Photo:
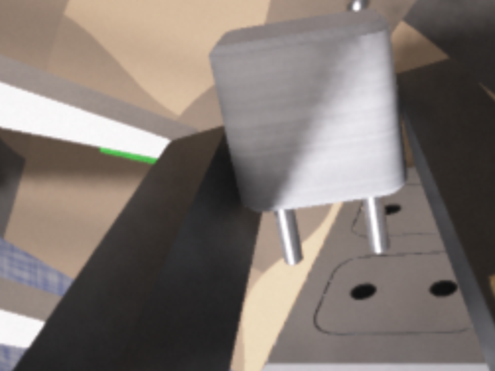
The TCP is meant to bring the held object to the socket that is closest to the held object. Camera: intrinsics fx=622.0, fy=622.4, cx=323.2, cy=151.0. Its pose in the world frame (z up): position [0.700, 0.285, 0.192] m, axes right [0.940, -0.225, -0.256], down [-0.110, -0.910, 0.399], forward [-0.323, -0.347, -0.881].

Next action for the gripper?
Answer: Swing the held object's tail end 4 degrees left, pivoting on its tip. Roll it 15 degrees clockwise, as seen from its tail end. Move the held object 1.3 cm right and 0.4 cm away from the camera. Then guide it straight in.

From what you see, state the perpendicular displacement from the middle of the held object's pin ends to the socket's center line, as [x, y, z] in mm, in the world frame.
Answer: [10.6, 0.0, -7.9]

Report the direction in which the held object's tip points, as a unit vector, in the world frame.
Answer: [-0.07, -1.00, 0.02]

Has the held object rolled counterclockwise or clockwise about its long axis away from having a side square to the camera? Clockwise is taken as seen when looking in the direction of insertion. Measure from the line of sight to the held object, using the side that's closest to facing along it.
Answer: clockwise

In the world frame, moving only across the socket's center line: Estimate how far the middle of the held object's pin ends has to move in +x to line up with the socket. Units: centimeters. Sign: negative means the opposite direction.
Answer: 1.1

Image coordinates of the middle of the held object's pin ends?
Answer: (337,255)

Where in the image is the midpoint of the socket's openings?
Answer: (402,289)

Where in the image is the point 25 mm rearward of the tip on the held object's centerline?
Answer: (319,149)

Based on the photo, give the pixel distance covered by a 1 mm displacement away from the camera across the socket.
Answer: 2.5

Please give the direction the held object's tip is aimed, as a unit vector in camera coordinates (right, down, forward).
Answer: [0.15, 0.92, 0.35]

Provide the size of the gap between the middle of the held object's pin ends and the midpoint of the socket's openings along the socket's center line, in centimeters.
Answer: 1.5

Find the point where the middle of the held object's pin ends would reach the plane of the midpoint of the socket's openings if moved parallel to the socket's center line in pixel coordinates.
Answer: (351,312)
